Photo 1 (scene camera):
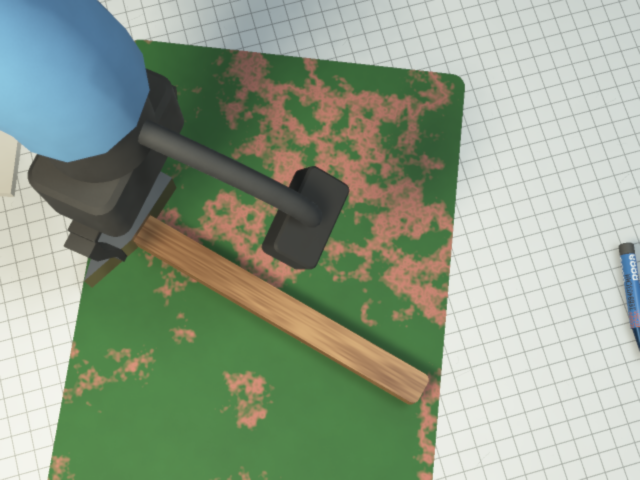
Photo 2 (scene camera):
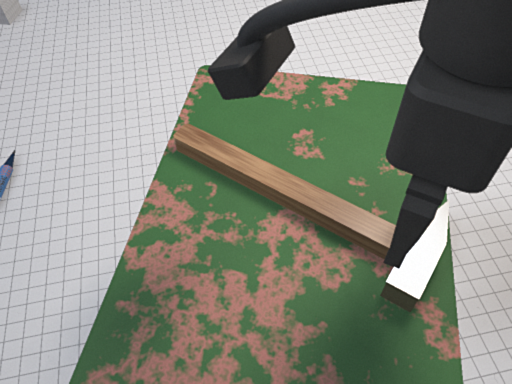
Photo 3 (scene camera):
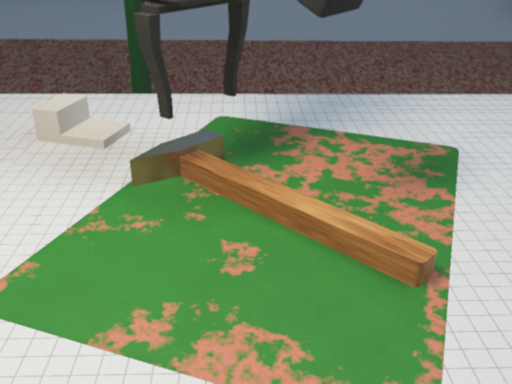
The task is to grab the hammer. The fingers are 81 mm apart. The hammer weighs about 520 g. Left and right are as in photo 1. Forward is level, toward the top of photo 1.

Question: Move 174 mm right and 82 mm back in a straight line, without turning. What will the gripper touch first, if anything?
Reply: Nothing
